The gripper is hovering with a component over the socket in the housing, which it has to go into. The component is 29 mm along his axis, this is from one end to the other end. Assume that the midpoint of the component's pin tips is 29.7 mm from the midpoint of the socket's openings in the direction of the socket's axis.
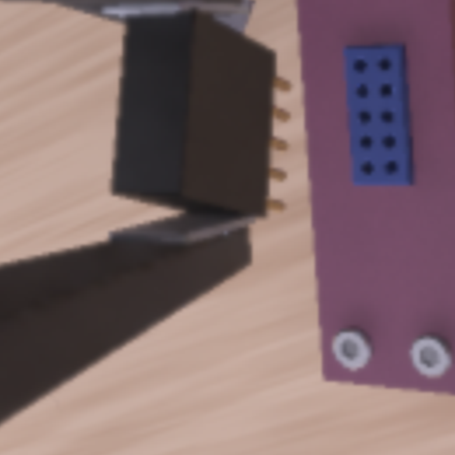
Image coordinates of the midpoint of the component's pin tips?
[269, 146]

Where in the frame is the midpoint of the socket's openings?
[375, 116]

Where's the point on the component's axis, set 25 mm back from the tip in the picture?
[169, 107]

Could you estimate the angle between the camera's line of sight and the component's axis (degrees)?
25°

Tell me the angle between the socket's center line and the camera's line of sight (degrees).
26°

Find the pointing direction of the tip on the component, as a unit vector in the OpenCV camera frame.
[0.45, 0.22, 0.87]

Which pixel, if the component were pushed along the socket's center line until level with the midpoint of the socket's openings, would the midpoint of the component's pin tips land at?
[376, 116]

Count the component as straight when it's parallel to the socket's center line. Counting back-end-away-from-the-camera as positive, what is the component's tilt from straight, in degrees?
-10 degrees

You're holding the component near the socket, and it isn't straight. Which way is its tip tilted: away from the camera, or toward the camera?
away

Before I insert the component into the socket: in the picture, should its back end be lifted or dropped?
Dropped

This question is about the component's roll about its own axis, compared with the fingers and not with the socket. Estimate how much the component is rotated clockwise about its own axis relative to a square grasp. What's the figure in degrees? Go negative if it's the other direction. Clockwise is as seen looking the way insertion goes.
0
